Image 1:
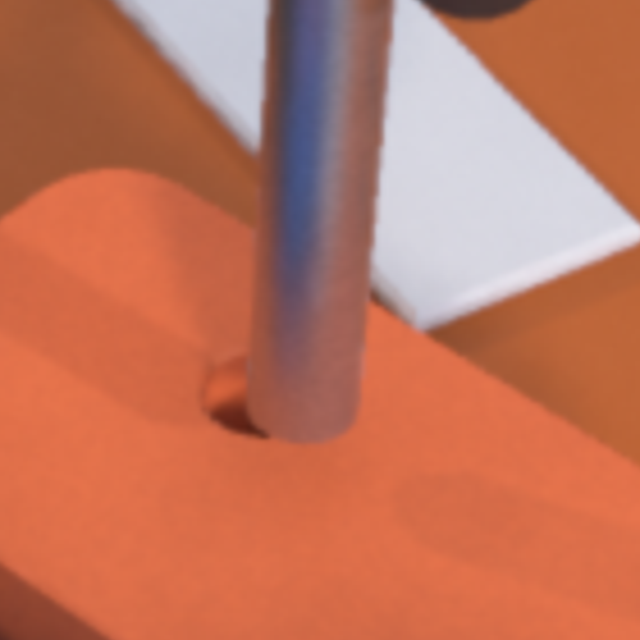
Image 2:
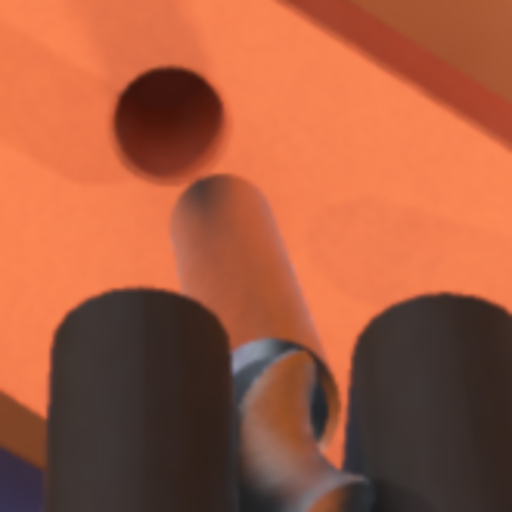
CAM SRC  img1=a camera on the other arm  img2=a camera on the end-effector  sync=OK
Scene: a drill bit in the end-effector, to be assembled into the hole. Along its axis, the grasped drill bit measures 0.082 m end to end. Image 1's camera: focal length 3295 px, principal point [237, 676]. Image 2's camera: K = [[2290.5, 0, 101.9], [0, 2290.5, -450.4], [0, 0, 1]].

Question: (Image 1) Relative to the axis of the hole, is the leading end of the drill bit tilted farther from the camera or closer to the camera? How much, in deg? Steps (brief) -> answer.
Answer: If it were straight, the drill bit would be seen about 45° from end-on
It's seen about 47° from end-on
Its rear end leans 47 - 45 = 2° farther from the camera, so its leading end points closer to the camera
=> Closer, 2°
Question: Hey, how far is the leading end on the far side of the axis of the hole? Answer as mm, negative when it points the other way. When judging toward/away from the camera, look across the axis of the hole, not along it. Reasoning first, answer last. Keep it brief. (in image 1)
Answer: Image 1: leading end at [302, 412], hole at [262, 390]
Image 2: leading end at [221, 224], hole at [169, 123]
Let g be the gap along the axis, d the offset away from image 1's camera, and s the offset to the right in image 1
s ≈ 2.6 mm
In image 1 it looks -1.4 mm out along the axis: 0.71 g + 0.7 d - 0.01 s = -1.4
In image 2 it looks 7.1 mm out along the axis: 0.25 g - 0.97 d = 7.1
Solving: g = 4.2 mm, d = -6.2 mm
=> -6.2
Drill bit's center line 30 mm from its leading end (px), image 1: [329, 31]
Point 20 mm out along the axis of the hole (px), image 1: [268, 157]
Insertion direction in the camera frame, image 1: [-0.01, 0.65, 0.76]
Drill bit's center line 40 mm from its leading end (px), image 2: [280, 433]
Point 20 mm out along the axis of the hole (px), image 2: [181, 206]
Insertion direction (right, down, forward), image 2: [-0.01, -0.01, 1.00]
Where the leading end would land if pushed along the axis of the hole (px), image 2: [217, 206]
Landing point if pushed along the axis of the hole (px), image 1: [300, 459]
